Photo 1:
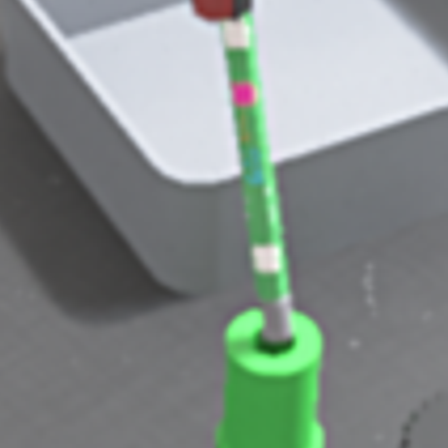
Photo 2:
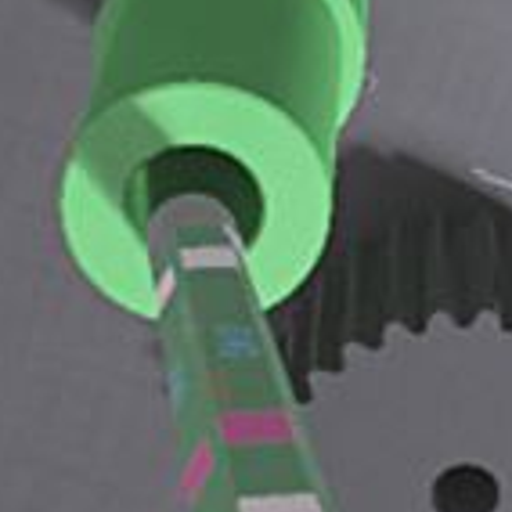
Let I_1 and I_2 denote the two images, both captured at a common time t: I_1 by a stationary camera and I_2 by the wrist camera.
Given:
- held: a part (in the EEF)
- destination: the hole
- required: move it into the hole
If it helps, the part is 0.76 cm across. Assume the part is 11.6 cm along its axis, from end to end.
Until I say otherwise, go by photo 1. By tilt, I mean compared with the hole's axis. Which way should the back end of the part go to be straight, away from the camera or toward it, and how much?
Toward the camera, 15 degrees.
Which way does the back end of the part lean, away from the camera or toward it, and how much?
Away from the camera, 15 degrees.
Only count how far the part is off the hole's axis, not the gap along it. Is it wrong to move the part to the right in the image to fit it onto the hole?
Yes
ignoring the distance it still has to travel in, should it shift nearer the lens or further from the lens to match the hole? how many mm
further from the lens, 1 mm
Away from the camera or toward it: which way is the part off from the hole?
toward
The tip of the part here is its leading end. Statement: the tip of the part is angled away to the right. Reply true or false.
true
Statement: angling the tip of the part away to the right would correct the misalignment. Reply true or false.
false
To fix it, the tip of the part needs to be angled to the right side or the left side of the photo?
It needs to be angled to the left side.
